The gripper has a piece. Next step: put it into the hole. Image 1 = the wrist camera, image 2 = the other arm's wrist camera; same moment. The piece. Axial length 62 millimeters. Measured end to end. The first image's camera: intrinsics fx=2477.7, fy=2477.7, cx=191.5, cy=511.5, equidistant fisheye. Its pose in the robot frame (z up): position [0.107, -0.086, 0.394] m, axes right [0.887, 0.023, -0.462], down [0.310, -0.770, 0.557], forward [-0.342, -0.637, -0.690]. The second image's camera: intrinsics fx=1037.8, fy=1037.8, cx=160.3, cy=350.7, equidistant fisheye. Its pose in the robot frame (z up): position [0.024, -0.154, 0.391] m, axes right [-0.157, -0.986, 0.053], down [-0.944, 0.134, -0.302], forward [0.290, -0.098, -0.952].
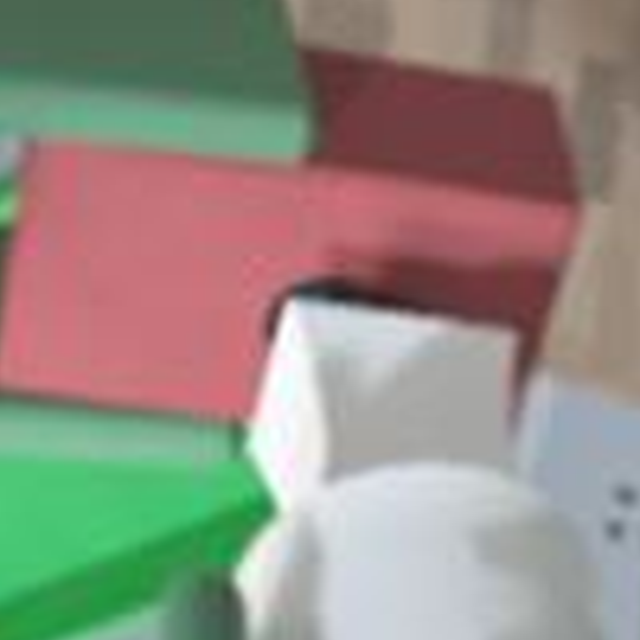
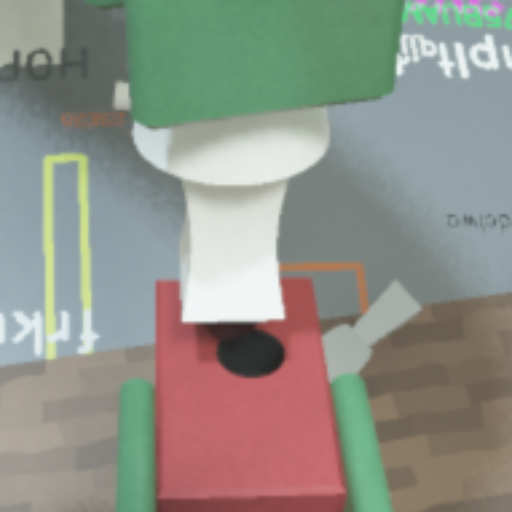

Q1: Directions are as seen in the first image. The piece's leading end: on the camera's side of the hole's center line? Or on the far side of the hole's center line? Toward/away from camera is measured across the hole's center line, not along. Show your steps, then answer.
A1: The first image: tip at (372,323), hole at (329,328)
The second image: tip at (229,325), hole at (251,352)
Let g be the gap along the axis, d the offset away from the first image's camera, and s the offset to the right in the first image
s ≈ 2.7 mm
In the first image it looks -0.1 mm out along the axis: 0.58 g + 0.81 d - 0.01 s = -0.1
In the second image it looks -2.7 mm across the axis (right is positive): 0.92 d - 0.39 s = -2.7
Solving: g = 2.4 mm, d = -1.8 mm
So: Camera's side
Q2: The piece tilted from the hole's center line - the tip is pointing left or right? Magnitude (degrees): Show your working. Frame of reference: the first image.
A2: Tip at (372,323)
20 mm back along its center line: (404,531)
If it were straight, that would be at (393,532)
The difference has a component of 10.5 px right
At about 18.07 px/mm, that's 10.5 / 18.07 = 0.6 mm
Its rear end leans asin(0.6 / 20) = 2° that way, so its tip points left
So: Left, 2°
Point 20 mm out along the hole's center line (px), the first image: (345,533)
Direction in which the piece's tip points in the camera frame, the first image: [-0.03, -0.64, 0.77]
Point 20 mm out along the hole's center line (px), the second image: (257,216)
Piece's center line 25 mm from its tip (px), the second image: (231,141)
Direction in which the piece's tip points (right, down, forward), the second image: [0.03, 0.72, 0.69]
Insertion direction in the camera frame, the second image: [0.03, 0.70, 0.71]
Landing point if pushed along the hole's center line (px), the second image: (228,340)
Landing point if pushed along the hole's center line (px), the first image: (370,301)
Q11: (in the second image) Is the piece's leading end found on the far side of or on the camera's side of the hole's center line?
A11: Far side
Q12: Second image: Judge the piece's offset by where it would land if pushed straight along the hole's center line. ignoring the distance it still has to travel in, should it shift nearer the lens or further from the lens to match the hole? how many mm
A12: nearer the lens, 1.9 mm
